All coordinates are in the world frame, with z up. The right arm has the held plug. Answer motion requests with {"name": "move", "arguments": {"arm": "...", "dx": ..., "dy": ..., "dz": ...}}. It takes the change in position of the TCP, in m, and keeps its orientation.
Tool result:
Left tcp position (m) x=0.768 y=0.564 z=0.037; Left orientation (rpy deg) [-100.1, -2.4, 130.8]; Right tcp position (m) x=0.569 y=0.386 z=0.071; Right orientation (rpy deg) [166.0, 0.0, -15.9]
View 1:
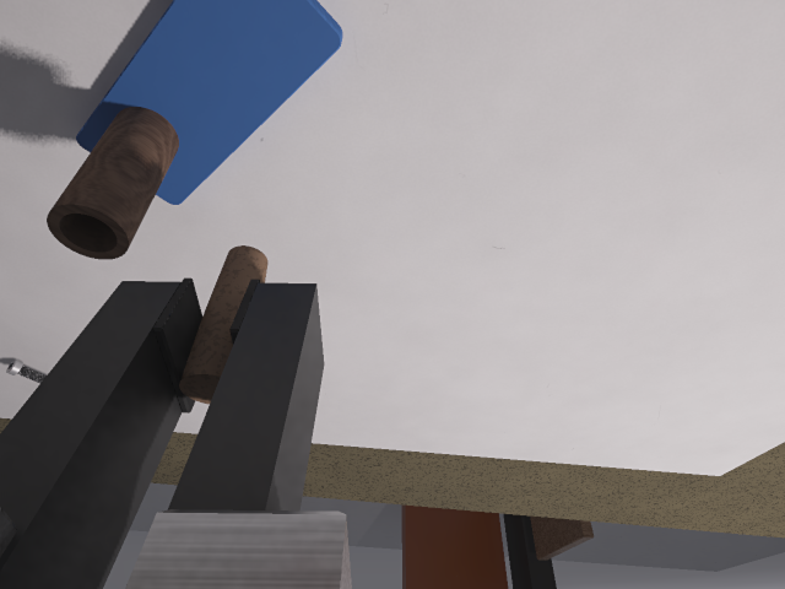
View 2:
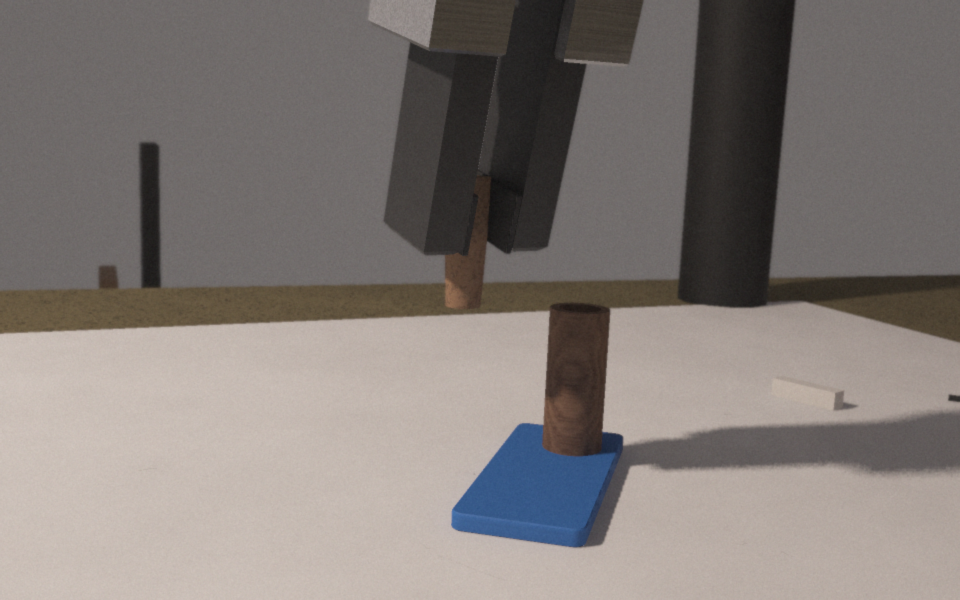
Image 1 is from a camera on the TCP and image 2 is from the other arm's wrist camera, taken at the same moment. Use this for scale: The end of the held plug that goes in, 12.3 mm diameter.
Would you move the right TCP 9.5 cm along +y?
{"name": "move", "arguments": {"arm": "right", "dx": 0.000, "dy": 0.095, "dz": 0.000}}
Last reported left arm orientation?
[-100.1, -2.4, 130.8]
